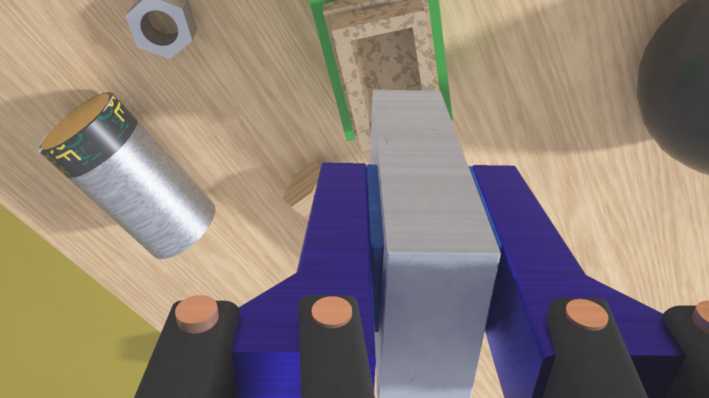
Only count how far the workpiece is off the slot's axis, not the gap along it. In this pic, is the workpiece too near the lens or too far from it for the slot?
Too near
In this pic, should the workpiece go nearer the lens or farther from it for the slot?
Farther
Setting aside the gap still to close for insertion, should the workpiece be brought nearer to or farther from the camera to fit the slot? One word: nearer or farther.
farther
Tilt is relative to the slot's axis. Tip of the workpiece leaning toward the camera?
No
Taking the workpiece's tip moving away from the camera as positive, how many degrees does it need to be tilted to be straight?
-7.3°
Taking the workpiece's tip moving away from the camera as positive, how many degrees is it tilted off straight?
7.3°
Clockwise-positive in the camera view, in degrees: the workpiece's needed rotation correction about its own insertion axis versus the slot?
-13.4°
